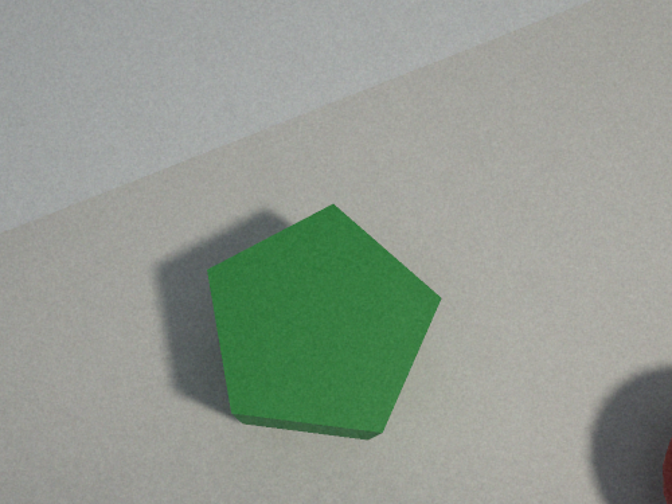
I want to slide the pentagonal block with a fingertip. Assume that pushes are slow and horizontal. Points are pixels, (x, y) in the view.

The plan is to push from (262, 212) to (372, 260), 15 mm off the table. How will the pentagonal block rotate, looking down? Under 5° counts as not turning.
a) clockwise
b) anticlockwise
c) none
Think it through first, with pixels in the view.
In the view, it goes mostly right.
The center of mass is at (317, 335).
The push's line passes above the center of mass.
Pushing right, above the center of mass, turns it clockwise.
Answer: a
